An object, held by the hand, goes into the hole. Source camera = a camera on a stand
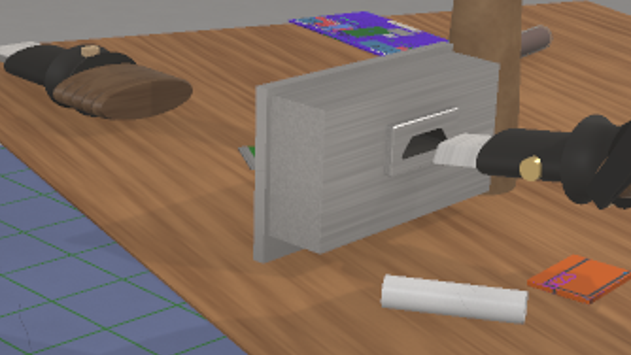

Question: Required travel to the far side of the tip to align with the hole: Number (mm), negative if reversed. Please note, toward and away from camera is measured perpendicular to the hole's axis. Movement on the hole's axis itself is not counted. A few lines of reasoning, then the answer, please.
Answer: Tip at (451, 146), hole at (426, 142)
Gap along the axis ≈ 12.8 mm
Pushed straight in, it lands at (421, 137)
Its miss has a component of 5.4 px to the near side
Scale that way ≈ 1.7 px/mm
Offset = 5.4 / 1.7 = 3.2 mm
So: 3.2

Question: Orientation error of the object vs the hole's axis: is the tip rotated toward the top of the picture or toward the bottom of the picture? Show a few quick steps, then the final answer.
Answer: Tip at (451, 146)
50 mm back along its center line: (582, 158)
If it were straight, that would be at (575, 183)
The difference has a component of 26.1 px toward the top of the picture
At about 3.15 px/mm, that's 26.1 / 3.15 = 8.3 mm
Its back end leans asin(8.3 / 50) = 10° that way, so its tip points toward the bottom of the picture
So: down
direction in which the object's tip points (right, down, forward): [-0.84, -0.13, 0.52]
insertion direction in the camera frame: [-0.80, -0.29, 0.53]
